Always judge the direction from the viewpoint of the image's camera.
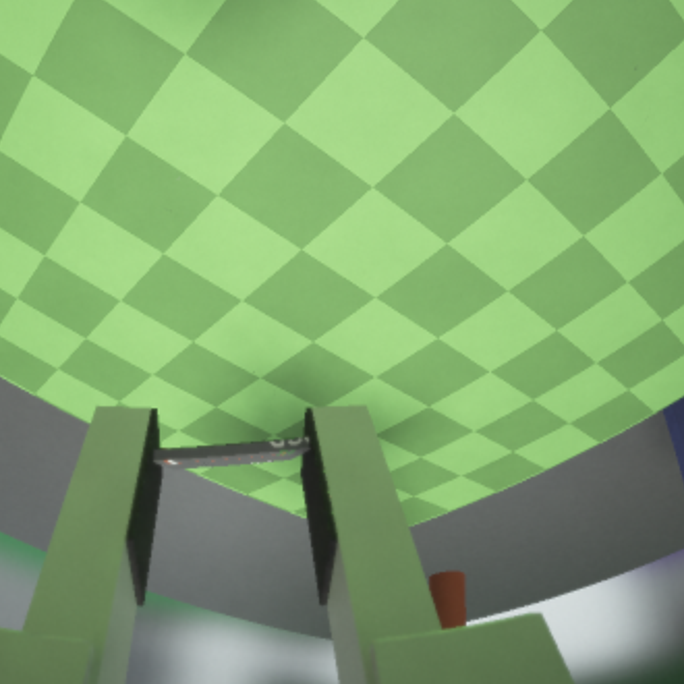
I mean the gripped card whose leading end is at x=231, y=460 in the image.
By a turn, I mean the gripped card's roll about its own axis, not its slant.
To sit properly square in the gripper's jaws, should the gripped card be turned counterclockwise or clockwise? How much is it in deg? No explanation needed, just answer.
Clockwise, 5°
